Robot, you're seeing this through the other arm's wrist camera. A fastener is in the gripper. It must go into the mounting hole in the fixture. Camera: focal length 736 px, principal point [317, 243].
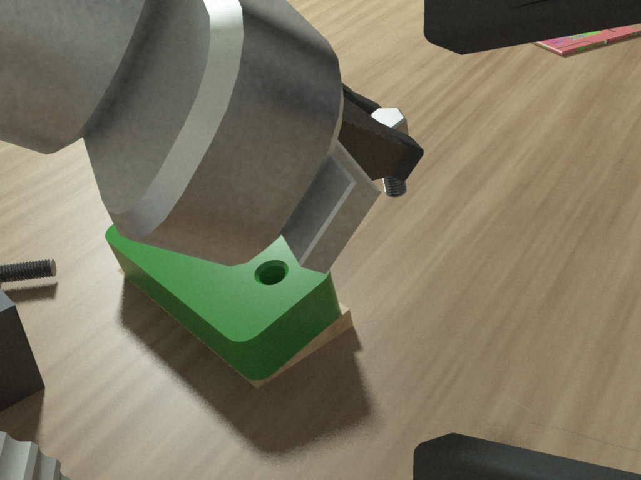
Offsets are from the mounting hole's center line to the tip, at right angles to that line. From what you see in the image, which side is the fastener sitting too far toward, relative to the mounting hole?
The right
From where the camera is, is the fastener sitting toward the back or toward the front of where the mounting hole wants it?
back
